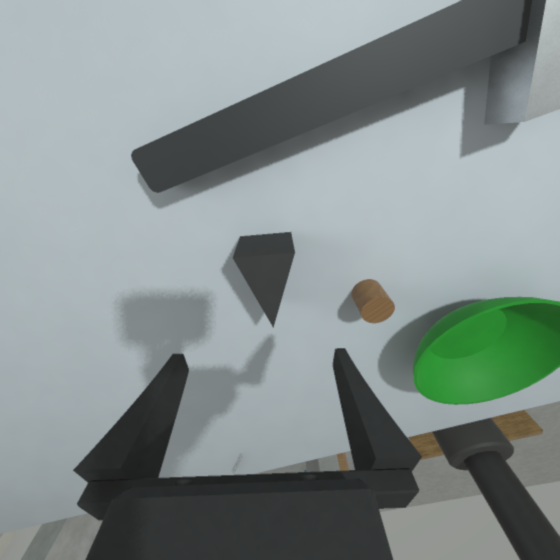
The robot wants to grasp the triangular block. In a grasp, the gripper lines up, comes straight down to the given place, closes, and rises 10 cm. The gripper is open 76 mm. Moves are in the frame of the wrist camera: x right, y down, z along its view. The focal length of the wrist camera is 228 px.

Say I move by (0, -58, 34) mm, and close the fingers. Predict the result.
It's held firmly, and lifts cleanly.

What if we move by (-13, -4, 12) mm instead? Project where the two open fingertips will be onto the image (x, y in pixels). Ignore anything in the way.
(172, 346) and (305, 342)

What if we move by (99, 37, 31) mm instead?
(358, 400) and (474, 396)

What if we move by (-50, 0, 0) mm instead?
(89, 361) and (236, 356)

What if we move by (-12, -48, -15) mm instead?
(145, 266) and (315, 261)
